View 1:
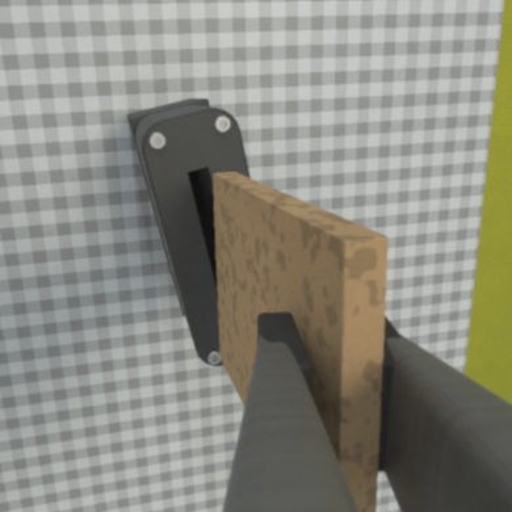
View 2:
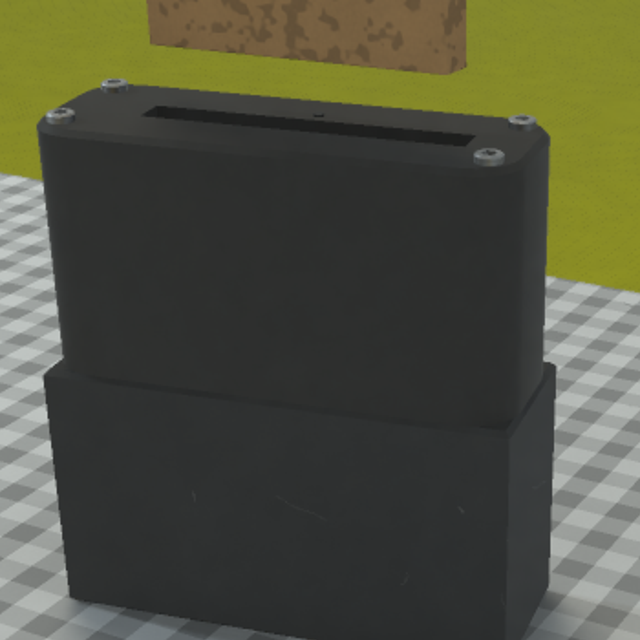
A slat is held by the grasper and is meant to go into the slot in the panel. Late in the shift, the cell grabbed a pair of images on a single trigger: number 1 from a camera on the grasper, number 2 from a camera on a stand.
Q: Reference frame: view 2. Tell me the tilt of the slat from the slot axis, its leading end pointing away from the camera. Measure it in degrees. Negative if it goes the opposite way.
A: -3

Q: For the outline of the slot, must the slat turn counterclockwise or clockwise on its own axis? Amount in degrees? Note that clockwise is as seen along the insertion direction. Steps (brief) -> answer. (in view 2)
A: Across its leading end, its midline runs from [161, 41] to [457, 71]
Matched to the slot, that would run from [144, 47] to [470, 64]
So it's rolled about 11° clockwise
Answer: 11 degrees counterclockwise

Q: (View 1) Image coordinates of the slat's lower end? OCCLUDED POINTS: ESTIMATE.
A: [226, 268]

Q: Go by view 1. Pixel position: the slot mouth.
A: [218, 255]

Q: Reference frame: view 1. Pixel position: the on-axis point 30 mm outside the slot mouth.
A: [242, 292]

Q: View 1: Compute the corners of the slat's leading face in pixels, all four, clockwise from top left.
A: [212, 173], [234, 171], [239, 354], [220, 357]

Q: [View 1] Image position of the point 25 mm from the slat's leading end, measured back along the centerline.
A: [252, 299]

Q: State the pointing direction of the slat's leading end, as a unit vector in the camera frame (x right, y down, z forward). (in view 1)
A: [-0.22, -0.20, 0.95]

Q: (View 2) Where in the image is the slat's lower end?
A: [303, 55]

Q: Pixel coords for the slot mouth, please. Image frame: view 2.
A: [305, 125]

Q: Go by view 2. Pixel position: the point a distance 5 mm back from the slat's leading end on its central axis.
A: [301, 25]

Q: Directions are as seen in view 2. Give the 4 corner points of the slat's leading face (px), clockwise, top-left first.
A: [150, 44], [172, 38], [466, 67], [447, 75]

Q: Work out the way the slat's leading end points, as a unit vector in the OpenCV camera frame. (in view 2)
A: [0.01, 0.89, 0.45]

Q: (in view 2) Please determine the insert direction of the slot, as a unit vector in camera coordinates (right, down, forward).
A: [0.00, 0.87, 0.49]

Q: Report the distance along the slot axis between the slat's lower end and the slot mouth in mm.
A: 11.8 mm

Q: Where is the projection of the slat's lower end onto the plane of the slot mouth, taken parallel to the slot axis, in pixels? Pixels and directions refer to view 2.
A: [305, 125]

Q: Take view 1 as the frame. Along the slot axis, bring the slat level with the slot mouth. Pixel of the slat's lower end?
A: [218, 255]

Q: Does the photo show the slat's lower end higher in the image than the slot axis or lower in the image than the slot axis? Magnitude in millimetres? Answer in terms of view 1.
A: 0.0 mm

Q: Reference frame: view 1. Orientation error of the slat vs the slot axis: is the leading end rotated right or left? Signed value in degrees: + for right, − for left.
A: -2

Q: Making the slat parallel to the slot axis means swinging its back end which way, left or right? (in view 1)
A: left

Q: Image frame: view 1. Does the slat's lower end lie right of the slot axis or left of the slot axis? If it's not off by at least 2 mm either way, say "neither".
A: neither
